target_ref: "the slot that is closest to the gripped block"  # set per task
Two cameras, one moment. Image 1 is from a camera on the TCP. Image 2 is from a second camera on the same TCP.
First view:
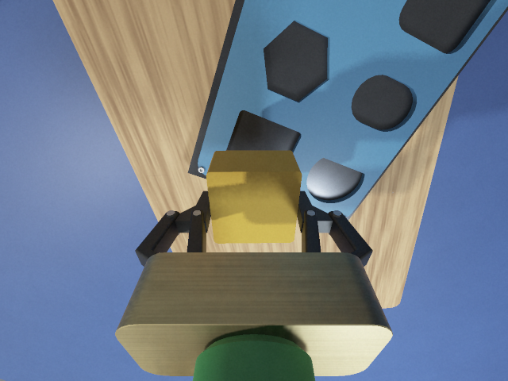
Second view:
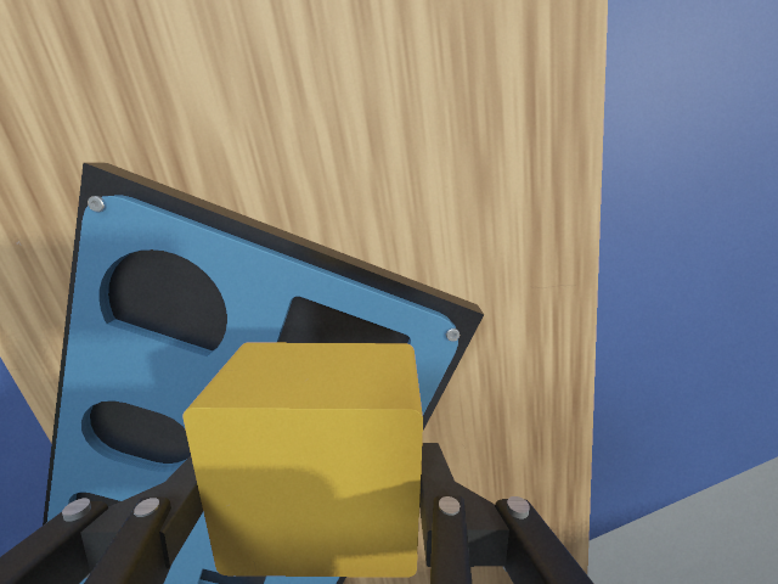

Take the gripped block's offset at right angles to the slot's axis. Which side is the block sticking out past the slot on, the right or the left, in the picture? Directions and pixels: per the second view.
right

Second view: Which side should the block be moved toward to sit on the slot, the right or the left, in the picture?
left

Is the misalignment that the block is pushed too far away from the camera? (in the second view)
No

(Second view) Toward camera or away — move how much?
10.1 mm away from the camera.

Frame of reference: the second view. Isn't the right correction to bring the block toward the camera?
No

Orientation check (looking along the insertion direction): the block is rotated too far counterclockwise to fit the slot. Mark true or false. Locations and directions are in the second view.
True

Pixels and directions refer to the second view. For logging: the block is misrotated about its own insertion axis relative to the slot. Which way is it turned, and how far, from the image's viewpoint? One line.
counterclockwise 22 degrees

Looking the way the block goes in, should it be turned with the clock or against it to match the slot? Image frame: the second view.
With it
